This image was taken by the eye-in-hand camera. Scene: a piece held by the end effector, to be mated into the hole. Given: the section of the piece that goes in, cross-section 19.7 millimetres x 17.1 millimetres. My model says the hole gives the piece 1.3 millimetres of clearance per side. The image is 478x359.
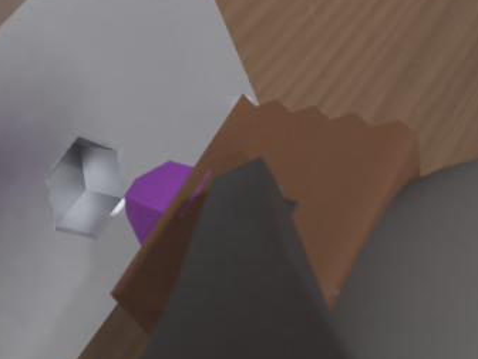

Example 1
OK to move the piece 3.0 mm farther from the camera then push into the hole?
No. Tilt the piece's back end 4° up in the image and 7° closer to the camera, pivoting on its tip. Twist it 5° clockwise, as seen from its back end. Then make that move, and guide it straight in.
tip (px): (137, 197)
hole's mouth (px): (89, 188)
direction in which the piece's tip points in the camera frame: [-0.73, -0.30, 0.61]
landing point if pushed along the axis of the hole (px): (79, 184)
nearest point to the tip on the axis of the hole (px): (147, 201)
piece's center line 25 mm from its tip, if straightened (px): (242, 222)
